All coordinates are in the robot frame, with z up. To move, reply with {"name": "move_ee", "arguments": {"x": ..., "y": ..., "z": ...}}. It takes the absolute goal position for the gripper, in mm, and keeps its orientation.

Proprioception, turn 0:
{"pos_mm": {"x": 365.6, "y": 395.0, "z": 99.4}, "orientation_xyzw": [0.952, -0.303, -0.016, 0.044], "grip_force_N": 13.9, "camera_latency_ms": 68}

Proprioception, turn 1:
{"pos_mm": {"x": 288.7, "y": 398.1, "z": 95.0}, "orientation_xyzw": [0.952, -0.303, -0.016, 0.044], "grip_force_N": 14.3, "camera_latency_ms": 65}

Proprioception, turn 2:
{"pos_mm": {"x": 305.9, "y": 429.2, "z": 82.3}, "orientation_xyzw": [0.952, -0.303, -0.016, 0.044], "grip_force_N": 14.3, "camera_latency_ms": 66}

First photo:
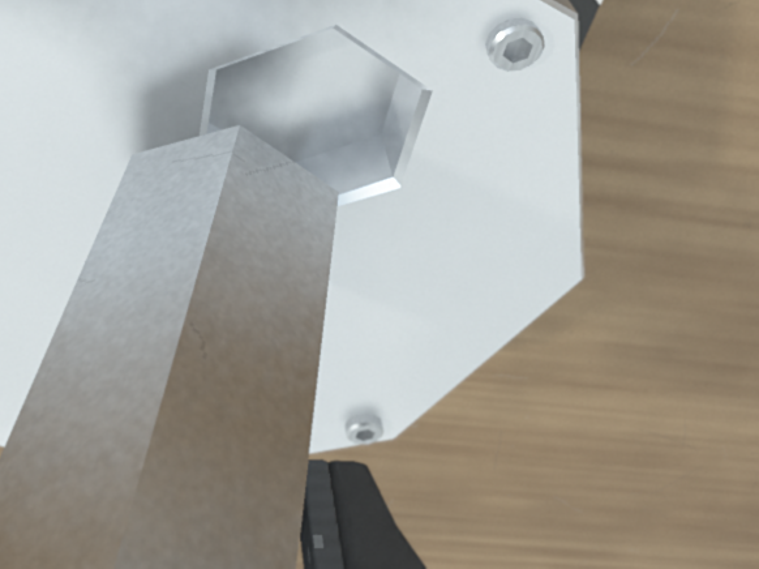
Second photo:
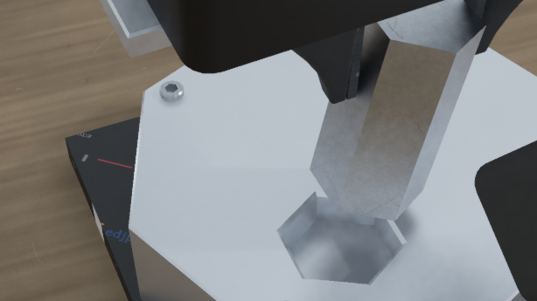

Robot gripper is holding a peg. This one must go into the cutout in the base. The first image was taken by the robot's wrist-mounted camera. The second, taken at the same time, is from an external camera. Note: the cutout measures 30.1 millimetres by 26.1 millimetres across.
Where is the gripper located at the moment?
{"x": 305.9, "y": 429.2, "z": 82.3}
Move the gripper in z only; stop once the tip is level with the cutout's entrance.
{"name": "move_ee", "arguments": {"x": 305.9, "y": 429.2, "z": 73.0}}
